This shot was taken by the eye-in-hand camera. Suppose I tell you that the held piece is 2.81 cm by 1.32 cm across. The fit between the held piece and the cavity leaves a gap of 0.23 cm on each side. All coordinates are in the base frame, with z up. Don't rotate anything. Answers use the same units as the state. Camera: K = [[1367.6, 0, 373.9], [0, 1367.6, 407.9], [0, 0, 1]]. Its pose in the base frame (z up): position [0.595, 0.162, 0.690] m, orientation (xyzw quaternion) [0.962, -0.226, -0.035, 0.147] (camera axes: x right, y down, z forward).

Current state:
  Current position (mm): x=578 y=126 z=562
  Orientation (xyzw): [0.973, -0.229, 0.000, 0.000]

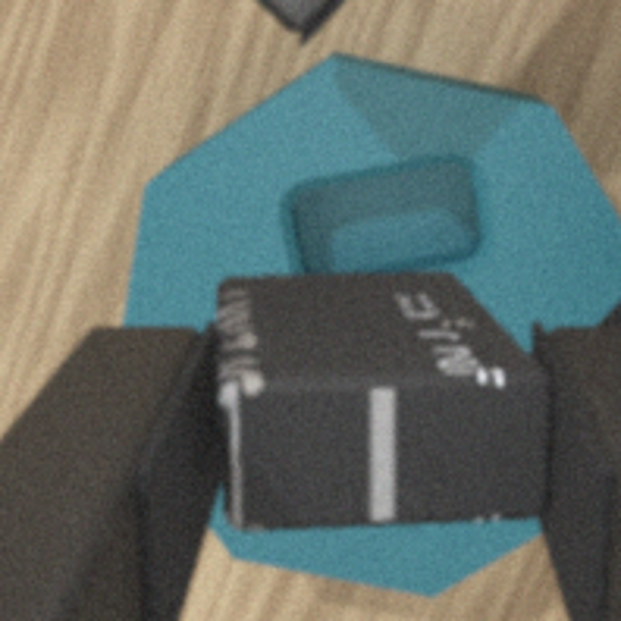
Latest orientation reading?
[0.973, -0.229, 0.000, 0.000]

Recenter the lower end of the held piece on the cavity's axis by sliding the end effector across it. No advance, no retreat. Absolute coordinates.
x=582 y=121 z=562
